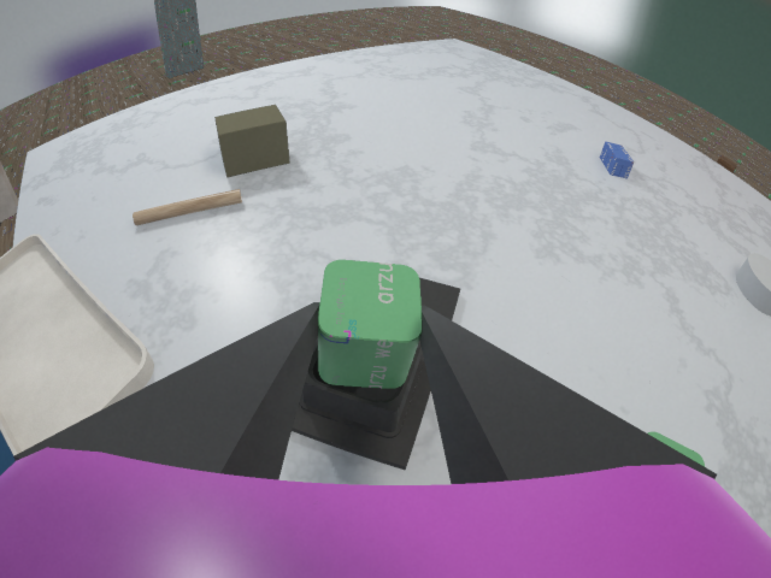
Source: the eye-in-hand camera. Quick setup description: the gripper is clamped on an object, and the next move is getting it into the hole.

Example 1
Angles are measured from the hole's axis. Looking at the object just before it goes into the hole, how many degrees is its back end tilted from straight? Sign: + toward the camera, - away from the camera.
+2.8°
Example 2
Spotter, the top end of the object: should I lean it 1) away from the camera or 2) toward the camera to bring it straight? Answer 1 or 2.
1
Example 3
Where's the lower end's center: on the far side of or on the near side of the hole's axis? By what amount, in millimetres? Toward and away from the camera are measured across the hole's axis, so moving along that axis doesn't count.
near side, 0.1 mm
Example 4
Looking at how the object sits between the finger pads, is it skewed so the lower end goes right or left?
left
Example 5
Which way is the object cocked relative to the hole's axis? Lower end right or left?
left
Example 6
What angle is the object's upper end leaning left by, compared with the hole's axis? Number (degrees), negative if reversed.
-4.3
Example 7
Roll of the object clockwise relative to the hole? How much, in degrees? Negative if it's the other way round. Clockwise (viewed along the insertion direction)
-18.5
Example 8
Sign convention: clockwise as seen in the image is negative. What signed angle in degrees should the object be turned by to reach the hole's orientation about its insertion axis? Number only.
-18.5
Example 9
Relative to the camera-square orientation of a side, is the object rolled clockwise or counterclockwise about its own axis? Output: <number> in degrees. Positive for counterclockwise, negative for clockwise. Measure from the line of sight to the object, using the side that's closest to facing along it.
5.4
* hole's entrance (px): [363, 354]
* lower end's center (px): [363, 349]
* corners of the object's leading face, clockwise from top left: [324, 312], [404, 318], [406, 389], [317, 384]
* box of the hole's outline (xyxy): [306, 312, 416, 403]
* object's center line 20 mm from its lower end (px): [367, 321]
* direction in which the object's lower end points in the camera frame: [-0.12, 0.65, 0.75]
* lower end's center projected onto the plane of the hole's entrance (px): [363, 354]
